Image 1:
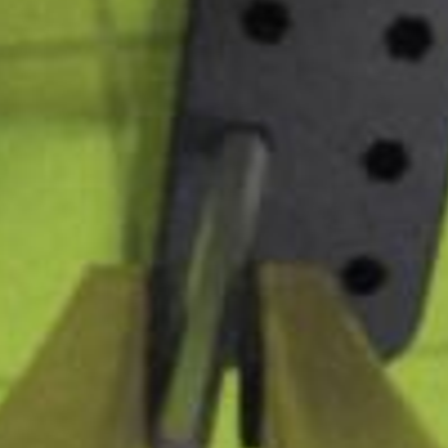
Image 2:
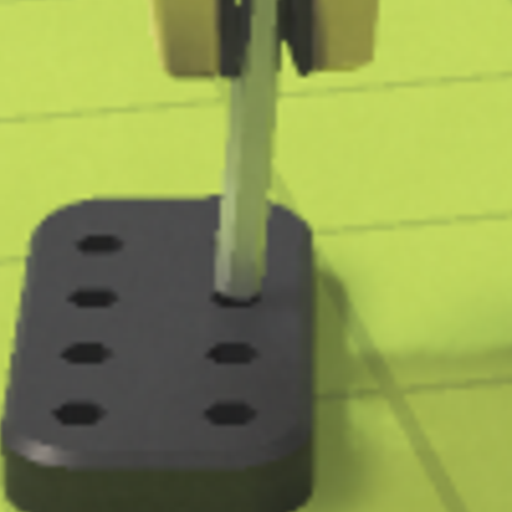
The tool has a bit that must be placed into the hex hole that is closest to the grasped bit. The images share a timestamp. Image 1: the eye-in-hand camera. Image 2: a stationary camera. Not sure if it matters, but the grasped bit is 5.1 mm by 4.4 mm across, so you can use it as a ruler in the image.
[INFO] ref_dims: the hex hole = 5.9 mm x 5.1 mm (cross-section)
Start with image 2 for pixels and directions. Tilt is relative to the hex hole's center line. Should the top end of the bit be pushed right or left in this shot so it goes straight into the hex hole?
Left.

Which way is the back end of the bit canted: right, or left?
It's canted right.

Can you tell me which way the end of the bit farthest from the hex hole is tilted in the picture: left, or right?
Right

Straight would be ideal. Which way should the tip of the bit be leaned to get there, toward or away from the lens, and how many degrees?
Away from the lens, 6°
